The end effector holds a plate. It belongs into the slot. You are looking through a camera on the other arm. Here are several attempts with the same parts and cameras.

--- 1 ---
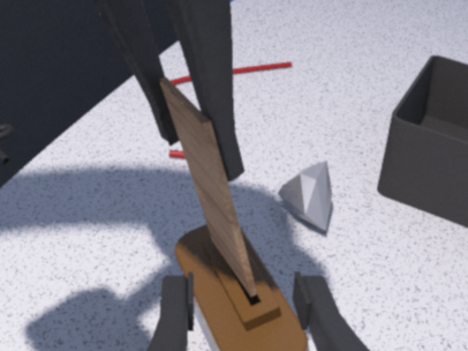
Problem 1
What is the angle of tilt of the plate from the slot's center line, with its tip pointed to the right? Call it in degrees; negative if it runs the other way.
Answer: 0

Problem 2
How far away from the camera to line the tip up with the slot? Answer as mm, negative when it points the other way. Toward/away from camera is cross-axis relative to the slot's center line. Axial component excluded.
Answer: -3

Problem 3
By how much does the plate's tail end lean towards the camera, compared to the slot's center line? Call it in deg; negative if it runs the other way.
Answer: 0

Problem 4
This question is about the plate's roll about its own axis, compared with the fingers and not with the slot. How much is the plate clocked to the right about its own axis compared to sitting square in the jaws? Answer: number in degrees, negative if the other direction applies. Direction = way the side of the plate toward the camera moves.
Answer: -13

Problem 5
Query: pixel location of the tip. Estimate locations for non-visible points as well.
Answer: (233, 265)

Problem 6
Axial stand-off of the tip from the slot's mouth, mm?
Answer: 0 mm

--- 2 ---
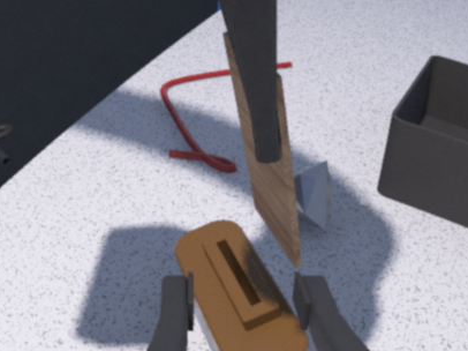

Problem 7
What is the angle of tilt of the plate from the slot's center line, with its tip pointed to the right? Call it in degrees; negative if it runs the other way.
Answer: -2

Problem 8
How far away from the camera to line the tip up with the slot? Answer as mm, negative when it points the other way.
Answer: -3

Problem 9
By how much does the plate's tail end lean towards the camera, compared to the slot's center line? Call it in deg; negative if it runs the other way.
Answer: 1

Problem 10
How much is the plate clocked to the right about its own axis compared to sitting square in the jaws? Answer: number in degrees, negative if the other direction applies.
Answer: 25

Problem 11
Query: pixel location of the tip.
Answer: (277, 235)

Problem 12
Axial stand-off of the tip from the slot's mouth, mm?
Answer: 12 mm

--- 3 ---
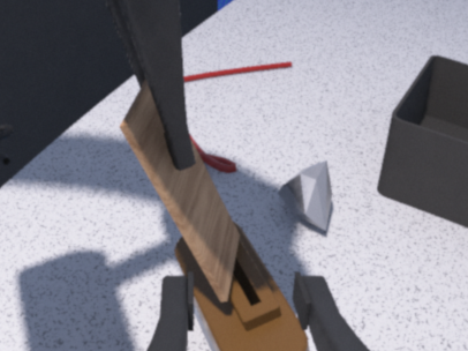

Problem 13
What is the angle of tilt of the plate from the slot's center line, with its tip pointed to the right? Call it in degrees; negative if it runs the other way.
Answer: 9

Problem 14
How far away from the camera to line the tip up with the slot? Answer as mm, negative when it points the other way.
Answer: 0

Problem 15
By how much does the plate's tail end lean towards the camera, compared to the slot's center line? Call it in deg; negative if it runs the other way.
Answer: -8

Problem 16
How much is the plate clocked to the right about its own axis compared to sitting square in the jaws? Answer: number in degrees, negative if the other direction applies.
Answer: -27

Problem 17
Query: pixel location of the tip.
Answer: (230, 266)

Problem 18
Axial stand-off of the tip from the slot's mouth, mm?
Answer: 4 mm

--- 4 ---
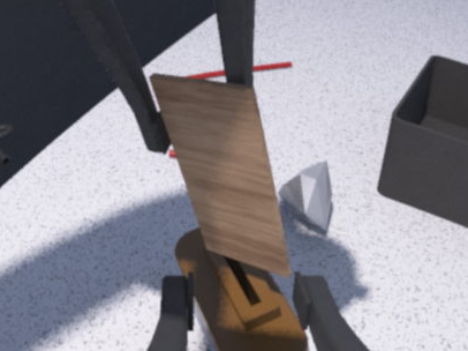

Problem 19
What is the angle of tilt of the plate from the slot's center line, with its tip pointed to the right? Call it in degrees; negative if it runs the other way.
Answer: 0

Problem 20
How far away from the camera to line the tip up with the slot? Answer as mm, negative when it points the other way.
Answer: 5

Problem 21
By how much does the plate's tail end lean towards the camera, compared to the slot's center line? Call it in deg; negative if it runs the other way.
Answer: 0

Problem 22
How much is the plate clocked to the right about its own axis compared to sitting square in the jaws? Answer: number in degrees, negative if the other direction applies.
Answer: -18

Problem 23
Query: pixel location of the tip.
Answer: (247, 260)

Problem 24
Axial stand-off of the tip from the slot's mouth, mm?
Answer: 10 mm

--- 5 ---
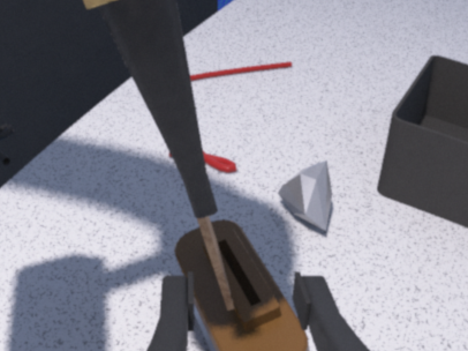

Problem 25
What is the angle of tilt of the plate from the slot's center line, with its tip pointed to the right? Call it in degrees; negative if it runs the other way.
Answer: 0

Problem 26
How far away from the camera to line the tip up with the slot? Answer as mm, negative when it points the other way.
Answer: 1

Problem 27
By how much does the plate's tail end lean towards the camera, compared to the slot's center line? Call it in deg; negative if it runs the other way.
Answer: 0

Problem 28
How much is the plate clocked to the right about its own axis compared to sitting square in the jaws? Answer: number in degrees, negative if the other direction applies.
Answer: 0

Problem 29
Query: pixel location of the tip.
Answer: (222, 274)

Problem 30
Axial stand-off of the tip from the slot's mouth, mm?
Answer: 1 mm

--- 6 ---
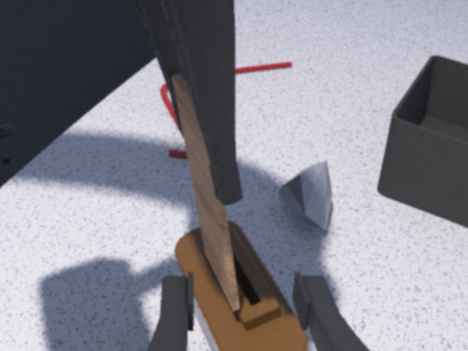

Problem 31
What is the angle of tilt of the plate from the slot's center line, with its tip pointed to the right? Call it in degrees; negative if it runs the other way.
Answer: -6

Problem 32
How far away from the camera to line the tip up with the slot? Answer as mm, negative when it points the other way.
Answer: 4

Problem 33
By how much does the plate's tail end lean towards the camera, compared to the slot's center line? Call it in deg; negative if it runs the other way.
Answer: -6

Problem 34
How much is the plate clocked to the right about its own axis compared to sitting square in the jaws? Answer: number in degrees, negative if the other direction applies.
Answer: 0

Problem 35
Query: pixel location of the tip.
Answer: (221, 279)

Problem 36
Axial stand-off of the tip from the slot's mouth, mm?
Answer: 2 mm

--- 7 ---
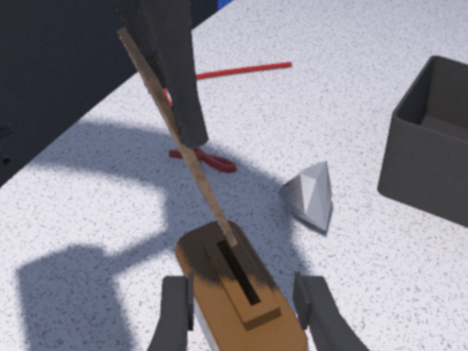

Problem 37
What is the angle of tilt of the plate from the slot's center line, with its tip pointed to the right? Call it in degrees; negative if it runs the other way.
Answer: 7

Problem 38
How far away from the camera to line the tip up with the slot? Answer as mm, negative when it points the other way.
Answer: -14

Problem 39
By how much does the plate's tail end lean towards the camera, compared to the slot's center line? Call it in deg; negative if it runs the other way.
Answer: 6

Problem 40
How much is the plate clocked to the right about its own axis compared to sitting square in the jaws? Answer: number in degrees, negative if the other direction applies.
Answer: -1

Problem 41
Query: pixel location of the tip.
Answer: (216, 213)

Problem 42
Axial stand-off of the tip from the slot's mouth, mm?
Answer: 22 mm

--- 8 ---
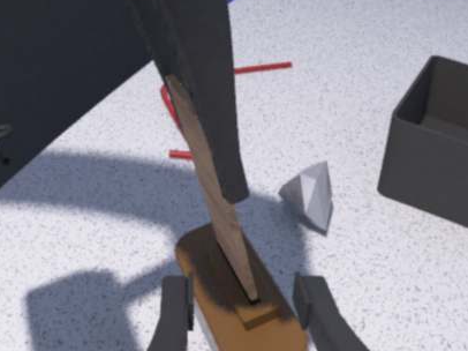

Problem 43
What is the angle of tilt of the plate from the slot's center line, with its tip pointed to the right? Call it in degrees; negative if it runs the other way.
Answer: 0

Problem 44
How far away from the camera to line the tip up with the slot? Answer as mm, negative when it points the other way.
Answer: 0

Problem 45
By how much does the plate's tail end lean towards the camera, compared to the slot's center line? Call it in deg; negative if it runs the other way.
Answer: 0

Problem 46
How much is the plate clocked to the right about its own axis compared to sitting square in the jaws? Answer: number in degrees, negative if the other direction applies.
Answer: 0

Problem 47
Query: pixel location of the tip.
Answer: (236, 267)

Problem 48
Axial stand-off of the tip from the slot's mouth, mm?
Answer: 2 mm
